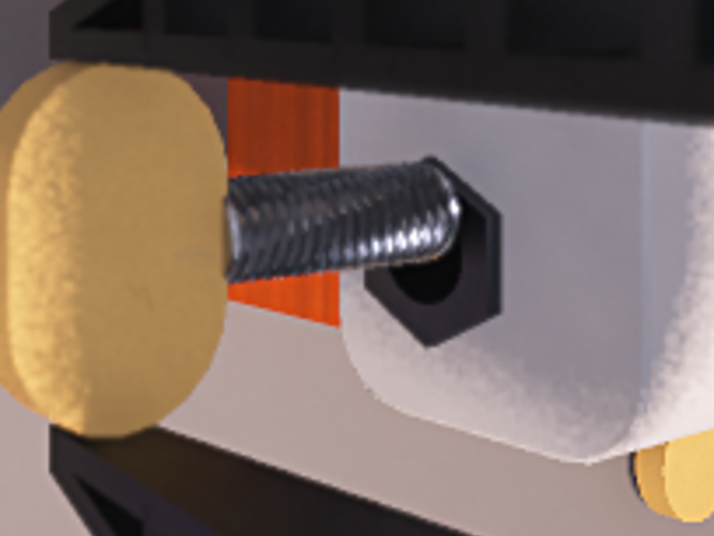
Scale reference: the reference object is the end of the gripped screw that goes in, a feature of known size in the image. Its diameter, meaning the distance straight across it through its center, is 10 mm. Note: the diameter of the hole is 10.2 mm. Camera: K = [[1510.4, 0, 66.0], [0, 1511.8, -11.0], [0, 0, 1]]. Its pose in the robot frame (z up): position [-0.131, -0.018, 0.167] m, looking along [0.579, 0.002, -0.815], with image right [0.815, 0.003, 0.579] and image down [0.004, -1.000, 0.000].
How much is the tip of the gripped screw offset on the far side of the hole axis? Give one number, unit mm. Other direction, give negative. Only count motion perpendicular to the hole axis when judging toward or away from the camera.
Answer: -2
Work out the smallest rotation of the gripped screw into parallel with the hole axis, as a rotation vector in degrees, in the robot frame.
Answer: [0, 4, 0]
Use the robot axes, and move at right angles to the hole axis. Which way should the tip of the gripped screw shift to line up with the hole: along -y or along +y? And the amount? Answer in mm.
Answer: 5 mm -y
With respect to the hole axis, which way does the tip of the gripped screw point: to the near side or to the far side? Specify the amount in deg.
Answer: 4° to the near side
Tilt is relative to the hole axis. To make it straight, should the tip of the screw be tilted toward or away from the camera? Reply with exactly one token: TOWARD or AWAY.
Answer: AWAY
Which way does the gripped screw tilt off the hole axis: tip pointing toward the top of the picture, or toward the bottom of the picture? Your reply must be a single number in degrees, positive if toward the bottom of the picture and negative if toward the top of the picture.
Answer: 1
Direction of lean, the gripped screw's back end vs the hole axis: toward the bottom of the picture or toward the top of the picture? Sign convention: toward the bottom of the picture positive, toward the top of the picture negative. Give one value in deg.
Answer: -1
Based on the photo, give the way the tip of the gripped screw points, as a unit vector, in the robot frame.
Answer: [1.00, 0.00, 0.07]
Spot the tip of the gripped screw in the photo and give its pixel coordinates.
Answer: [425, 210]
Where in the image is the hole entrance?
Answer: [422, 253]
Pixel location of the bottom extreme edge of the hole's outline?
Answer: [431, 304]
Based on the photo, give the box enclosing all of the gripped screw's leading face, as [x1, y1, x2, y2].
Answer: [391, 161, 460, 258]
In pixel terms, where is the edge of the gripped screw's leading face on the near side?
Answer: [459, 204]
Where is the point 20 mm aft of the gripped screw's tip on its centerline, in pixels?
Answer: [267, 226]
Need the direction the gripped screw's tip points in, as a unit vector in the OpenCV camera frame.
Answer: [0.86, 0.00, 0.52]
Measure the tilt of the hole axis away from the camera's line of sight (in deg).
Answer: 42
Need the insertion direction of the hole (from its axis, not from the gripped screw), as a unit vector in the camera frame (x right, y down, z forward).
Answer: [0.82, 0.00, 0.58]
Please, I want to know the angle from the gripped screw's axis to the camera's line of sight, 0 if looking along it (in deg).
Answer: 46
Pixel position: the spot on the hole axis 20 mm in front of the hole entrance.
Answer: [276, 274]
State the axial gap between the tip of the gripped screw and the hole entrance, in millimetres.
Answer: 1
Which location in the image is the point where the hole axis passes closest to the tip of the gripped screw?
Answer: [415, 254]
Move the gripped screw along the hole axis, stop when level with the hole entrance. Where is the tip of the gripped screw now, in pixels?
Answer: [432, 209]
